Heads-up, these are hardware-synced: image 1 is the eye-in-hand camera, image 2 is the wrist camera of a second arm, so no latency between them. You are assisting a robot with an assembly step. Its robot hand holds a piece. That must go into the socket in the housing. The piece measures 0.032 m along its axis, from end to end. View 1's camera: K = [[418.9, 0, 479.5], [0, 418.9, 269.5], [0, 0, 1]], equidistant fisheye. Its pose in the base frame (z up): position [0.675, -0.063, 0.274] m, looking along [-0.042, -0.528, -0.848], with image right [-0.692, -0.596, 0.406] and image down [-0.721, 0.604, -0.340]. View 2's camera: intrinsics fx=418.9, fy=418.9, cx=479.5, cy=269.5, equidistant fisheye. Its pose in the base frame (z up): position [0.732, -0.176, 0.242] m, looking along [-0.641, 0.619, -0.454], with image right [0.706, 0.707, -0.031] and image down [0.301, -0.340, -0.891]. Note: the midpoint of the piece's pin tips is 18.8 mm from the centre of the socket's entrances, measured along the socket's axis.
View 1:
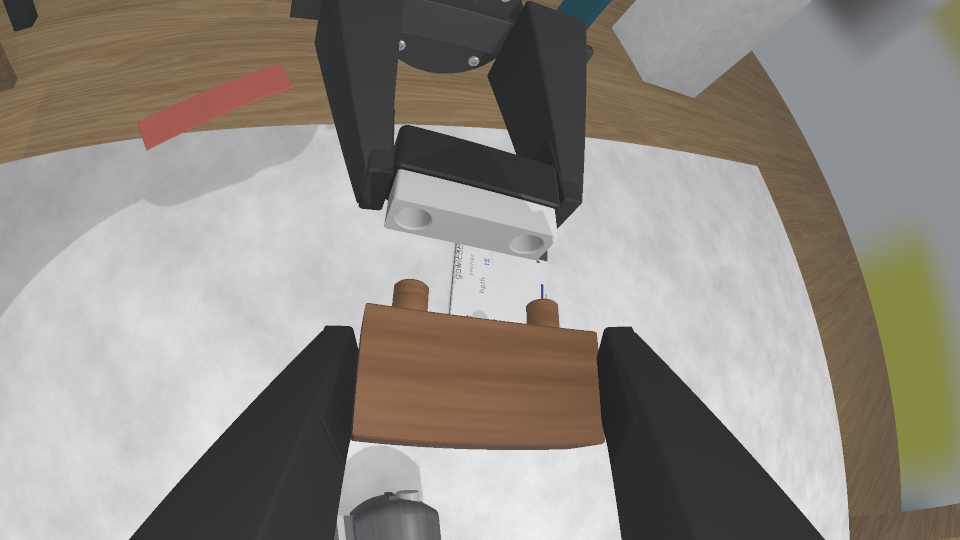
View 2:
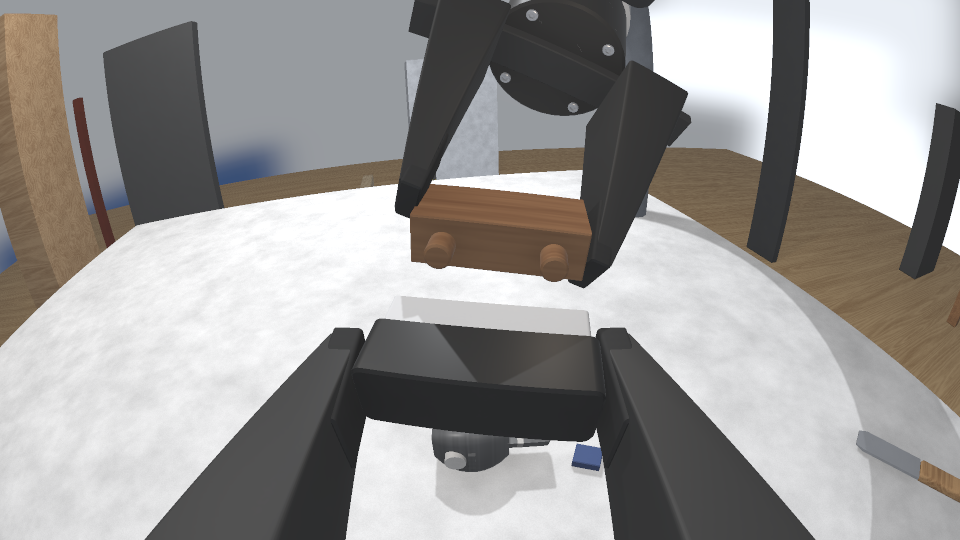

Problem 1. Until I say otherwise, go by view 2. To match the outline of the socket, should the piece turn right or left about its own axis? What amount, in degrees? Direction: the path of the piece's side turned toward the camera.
Left, 3 deg
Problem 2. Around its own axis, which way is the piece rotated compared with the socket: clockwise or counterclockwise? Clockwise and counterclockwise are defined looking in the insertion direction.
Counterclockwise
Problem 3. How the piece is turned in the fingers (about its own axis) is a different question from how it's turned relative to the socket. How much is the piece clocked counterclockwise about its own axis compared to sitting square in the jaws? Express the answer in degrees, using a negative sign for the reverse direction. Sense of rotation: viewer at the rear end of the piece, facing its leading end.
-18
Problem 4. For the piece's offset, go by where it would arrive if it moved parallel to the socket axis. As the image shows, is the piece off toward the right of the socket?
No
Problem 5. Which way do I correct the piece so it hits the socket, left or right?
right
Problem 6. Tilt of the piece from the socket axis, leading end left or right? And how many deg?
0 deg
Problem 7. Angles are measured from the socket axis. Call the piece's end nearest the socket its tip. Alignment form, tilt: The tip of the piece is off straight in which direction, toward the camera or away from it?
The tip is off straight by 2° toward the camera.
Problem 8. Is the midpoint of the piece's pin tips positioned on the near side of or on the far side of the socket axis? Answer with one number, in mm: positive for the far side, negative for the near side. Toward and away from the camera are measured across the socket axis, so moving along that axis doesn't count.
-4
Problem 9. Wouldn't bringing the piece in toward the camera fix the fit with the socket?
No
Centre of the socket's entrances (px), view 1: [472, 232]
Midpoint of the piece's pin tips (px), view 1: [479, 295]
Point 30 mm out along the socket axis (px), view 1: [470, 349]
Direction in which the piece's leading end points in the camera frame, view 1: [0.01, -0.89, 0.46]
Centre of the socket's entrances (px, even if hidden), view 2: [489, 325]
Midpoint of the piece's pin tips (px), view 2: [495, 264]
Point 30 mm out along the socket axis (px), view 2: [501, 254]
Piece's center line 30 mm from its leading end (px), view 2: [503, 215]
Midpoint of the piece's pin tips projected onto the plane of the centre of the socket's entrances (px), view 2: [486, 311]
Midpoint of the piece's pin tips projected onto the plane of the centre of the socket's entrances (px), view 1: [480, 224]
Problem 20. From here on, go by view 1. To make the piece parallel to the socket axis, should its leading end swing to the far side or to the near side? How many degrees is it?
Far side, 2 deg
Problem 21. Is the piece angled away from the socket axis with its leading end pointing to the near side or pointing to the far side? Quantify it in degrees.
Near side, 2 deg
